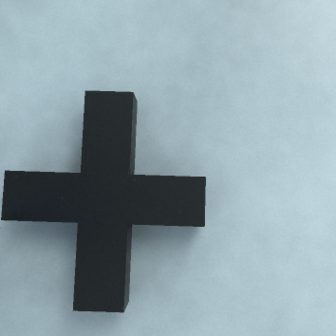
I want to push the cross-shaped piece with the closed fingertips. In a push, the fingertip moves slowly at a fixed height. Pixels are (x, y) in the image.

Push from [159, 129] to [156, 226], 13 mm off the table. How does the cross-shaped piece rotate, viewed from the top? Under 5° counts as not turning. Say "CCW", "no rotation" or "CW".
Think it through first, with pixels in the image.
In the image, it goes mostly down.
The center of mass is at [107, 198].
The push's line passes right of the center of mass.
Pushing down, right of the center of mass, turns it clockwise.
Answer: CW
